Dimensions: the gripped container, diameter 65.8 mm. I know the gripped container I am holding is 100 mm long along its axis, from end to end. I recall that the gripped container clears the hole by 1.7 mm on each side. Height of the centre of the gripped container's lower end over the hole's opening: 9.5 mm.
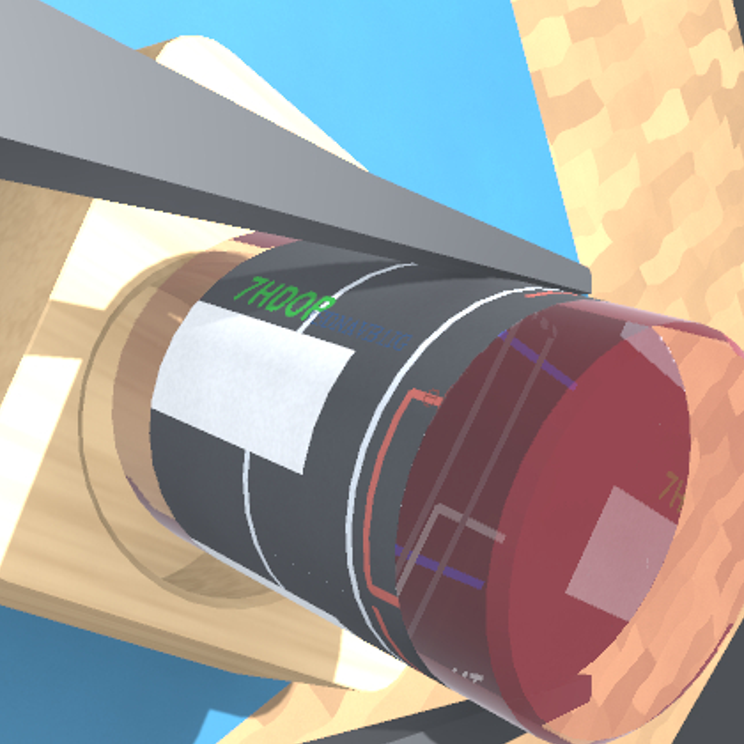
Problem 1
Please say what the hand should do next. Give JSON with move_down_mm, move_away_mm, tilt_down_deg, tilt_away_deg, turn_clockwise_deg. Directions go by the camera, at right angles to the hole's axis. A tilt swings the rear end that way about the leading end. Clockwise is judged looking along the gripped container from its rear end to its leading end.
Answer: {"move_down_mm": 7.2, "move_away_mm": 1.8, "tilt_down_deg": -14, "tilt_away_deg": 7, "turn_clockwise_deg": 0}
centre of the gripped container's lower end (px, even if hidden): [274, 394]
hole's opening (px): [252, 430]
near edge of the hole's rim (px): [89, 438]
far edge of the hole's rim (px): [376, 424]
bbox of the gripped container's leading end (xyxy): [119, 240, 399, 541]
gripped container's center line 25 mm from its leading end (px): [351, 424]
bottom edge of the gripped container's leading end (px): [260, 540]
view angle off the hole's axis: 39 deg
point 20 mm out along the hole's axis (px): [320, 429]
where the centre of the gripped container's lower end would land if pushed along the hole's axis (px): [242, 396]
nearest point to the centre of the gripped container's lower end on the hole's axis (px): [283, 430]
